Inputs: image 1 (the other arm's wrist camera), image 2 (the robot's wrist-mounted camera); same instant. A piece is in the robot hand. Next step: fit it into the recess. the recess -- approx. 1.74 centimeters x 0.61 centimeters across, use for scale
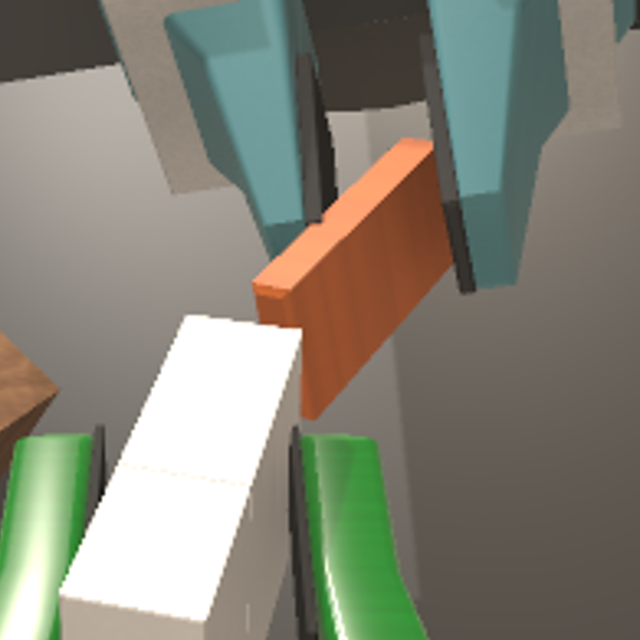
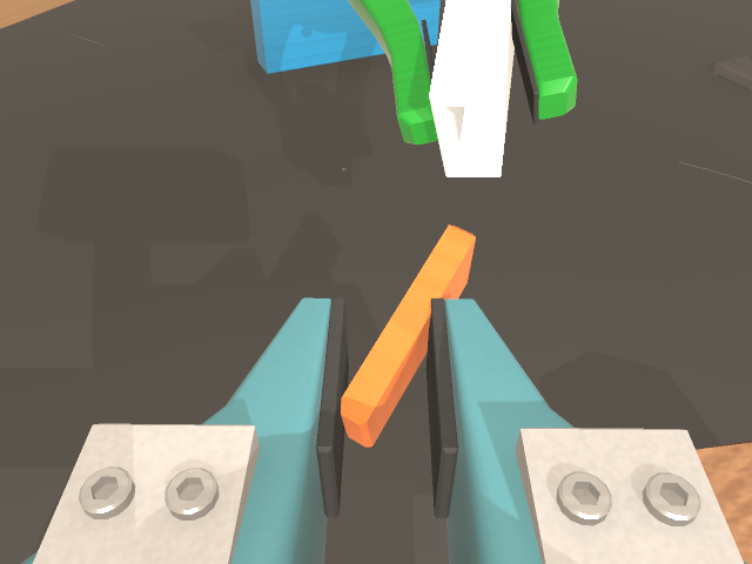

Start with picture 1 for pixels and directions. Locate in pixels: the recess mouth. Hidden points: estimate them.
(243, 421)
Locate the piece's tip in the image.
(279, 356)
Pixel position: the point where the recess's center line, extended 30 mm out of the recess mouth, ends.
(303, 256)
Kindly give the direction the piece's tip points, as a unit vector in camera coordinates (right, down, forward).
[-0.56, 0.37, -0.74]
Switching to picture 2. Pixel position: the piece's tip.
(460, 252)
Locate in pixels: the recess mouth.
(467, 140)
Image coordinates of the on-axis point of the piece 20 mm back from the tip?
(404, 346)
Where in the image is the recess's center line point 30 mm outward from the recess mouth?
(446, 291)
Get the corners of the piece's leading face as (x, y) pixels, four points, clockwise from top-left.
(454, 225), (473, 234), (465, 275), (449, 267)
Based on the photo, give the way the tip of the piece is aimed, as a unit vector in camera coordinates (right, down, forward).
[0.51, -0.78, 0.37]
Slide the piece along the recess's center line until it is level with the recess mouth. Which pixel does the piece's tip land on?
(472, 161)
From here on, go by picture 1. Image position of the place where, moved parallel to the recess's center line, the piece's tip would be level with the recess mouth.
(238, 473)
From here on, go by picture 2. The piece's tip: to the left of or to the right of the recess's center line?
right
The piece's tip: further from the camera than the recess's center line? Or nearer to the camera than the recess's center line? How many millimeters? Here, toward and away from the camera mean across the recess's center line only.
5.8 mm further
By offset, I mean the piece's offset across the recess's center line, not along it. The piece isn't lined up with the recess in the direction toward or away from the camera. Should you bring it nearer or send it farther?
Nearer
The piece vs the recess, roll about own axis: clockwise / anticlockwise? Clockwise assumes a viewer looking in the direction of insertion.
clockwise
